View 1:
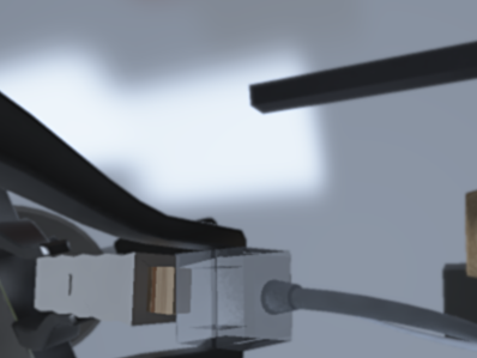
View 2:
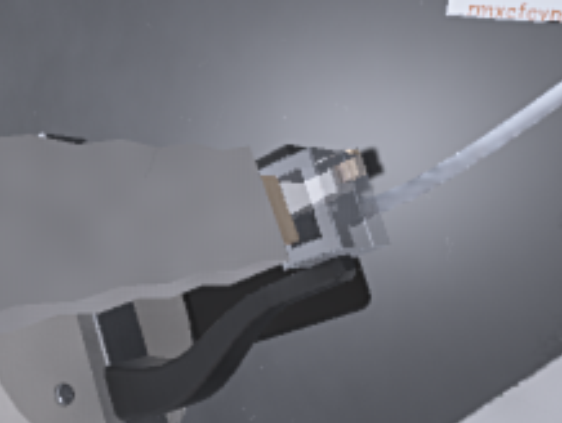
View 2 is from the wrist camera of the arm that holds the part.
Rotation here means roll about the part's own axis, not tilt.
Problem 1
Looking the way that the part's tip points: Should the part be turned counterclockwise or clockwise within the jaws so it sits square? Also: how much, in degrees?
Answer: clockwise, 19 degrees
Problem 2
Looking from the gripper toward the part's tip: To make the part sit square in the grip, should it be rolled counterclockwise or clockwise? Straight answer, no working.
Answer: clockwise
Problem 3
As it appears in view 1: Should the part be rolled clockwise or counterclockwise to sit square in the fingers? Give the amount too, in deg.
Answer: counterclockwise, 19 degrees
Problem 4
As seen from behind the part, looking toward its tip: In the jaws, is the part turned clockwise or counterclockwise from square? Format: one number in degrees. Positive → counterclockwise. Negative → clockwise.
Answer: 19
